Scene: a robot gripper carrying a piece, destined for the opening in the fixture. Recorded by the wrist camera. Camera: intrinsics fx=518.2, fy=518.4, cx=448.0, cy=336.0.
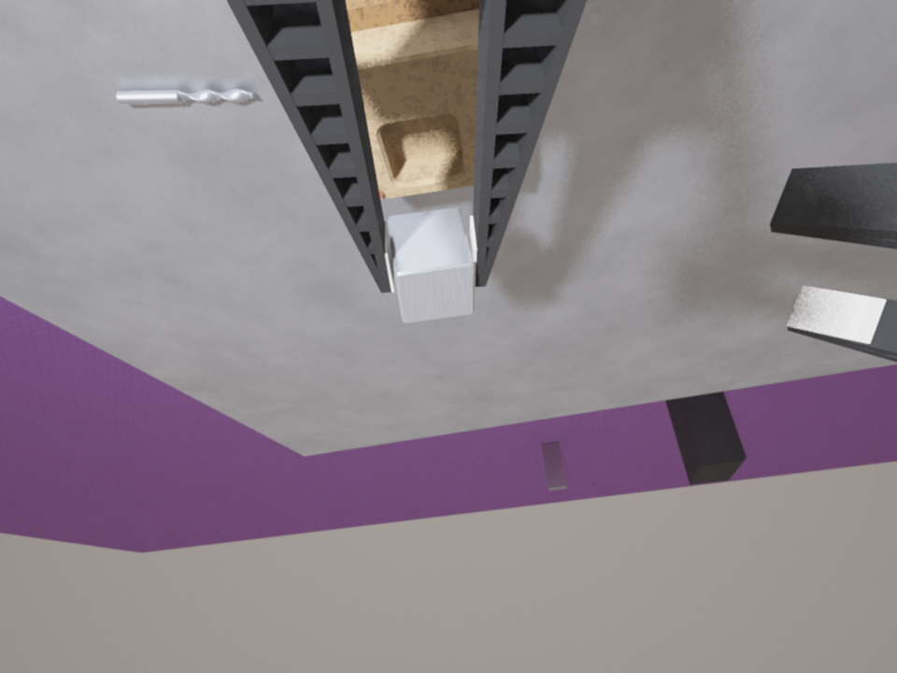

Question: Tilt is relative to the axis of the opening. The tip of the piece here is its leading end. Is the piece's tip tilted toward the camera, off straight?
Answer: No.
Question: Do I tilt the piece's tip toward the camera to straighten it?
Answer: Yes.
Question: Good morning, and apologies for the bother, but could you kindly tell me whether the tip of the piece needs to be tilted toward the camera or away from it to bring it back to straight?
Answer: Toward
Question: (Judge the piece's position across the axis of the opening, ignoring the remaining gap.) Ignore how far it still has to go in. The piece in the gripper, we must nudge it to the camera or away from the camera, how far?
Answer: Away from the camera, 1 mm.
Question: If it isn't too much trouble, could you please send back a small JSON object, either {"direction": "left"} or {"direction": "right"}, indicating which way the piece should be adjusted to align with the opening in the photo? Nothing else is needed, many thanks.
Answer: {"direction": "right"}
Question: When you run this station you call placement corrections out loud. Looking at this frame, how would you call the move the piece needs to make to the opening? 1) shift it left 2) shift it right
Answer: 2
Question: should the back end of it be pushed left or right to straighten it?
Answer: left
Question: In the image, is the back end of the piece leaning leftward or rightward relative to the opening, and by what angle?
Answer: Rightward, 5°
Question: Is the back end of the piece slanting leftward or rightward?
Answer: It slants rightward.
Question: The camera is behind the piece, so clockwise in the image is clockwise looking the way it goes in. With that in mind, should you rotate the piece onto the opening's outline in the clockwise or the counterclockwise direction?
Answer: Rotate it in the counterclockwise direction.
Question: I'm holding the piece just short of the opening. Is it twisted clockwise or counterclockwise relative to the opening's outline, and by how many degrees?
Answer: Clockwise, 7 degrees.
